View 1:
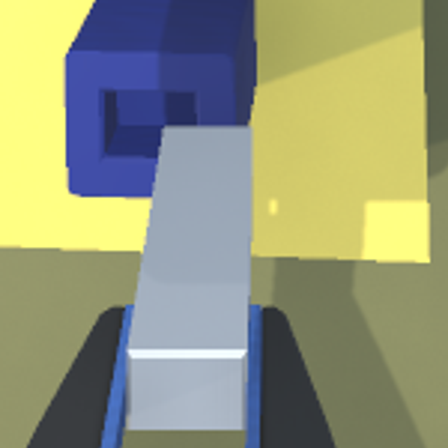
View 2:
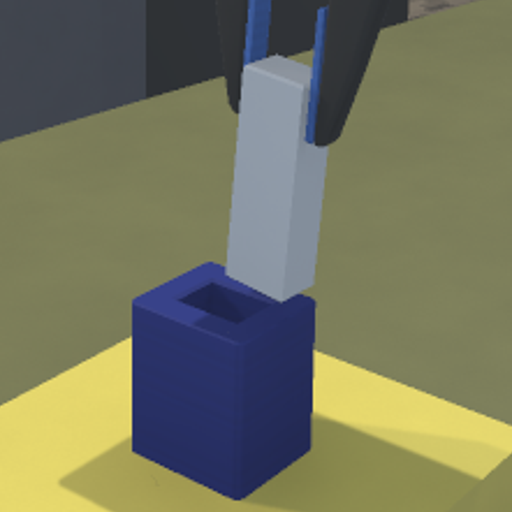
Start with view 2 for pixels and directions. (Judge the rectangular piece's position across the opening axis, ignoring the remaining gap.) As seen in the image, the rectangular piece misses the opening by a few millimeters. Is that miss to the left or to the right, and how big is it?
To the right, 8.9 mm
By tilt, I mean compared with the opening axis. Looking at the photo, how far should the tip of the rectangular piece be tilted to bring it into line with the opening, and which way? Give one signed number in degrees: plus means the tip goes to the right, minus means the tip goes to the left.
4°
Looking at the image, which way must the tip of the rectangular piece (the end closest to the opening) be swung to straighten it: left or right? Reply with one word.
right
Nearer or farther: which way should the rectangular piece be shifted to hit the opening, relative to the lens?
Farther
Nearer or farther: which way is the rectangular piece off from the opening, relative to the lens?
Nearer
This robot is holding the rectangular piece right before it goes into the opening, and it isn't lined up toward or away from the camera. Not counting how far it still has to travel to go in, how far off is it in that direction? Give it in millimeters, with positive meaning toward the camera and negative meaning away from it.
+6.8 mm
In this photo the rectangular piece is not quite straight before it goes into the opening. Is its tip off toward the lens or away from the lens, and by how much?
Away from the lens, 3°
